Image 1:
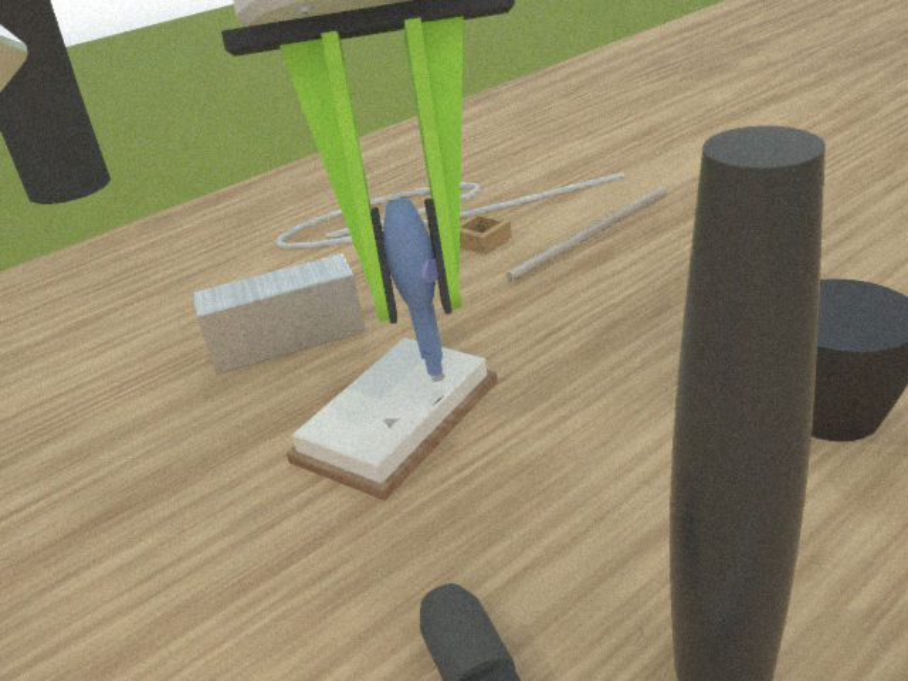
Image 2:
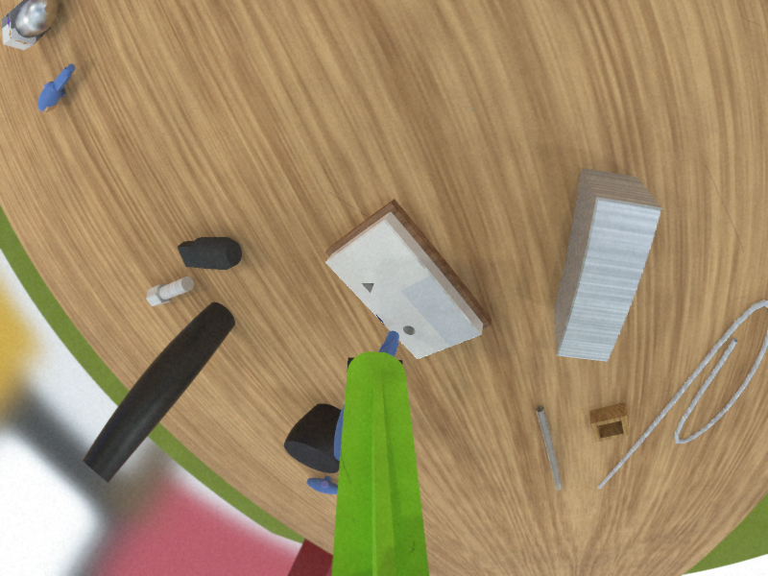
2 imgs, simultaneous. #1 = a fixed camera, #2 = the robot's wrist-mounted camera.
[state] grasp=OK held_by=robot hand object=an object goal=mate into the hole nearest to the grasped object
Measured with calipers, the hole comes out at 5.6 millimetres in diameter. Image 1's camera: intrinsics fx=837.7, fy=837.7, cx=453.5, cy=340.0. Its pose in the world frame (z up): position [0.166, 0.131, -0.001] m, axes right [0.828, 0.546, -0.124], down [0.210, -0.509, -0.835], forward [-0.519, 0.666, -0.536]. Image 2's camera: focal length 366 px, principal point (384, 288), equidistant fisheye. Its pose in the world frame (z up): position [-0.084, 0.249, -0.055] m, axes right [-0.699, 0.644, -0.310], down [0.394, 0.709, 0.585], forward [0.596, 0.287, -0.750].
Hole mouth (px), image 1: (437, 377)
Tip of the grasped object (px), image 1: (435, 371)
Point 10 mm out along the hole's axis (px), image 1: (433, 353)
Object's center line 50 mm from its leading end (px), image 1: (406, 238)
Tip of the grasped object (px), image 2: (393, 335)
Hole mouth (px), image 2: (409, 330)
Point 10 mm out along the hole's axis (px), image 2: (402, 346)
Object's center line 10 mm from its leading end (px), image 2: (387, 351)
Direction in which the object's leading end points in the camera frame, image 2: [0.27, -0.56, 0.78]
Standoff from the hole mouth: 6 mm
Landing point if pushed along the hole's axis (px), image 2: (397, 326)
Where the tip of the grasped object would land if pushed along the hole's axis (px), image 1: (437, 386)
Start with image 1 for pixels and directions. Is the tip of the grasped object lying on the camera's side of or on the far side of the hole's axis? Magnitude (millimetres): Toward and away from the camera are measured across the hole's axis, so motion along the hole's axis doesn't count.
Camera's side, 5 mm
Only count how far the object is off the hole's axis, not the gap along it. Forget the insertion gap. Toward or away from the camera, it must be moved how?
Away from the camera
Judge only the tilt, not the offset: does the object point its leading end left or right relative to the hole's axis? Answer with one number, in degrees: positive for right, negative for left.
2
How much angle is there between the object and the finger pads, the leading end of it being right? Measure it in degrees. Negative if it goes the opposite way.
2
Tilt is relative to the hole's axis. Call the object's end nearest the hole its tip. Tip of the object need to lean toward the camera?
No
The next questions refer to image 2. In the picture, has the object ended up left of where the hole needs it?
Yes
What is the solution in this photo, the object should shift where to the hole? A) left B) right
B
